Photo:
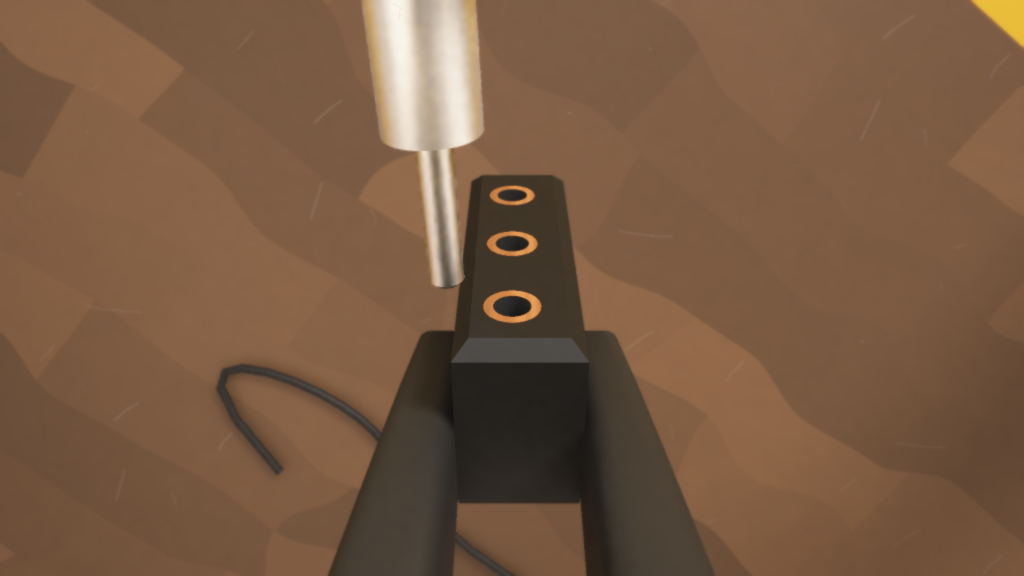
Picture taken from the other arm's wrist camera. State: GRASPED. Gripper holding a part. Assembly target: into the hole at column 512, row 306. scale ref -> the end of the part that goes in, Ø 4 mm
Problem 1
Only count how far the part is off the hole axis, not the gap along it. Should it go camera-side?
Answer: Yes.
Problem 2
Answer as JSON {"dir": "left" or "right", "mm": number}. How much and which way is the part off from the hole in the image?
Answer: {"dir": "left", "mm": 7.4}
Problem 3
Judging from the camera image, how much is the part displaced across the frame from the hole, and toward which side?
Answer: 7.4 mm toward the left
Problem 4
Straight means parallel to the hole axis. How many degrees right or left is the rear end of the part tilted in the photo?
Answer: 2° left.
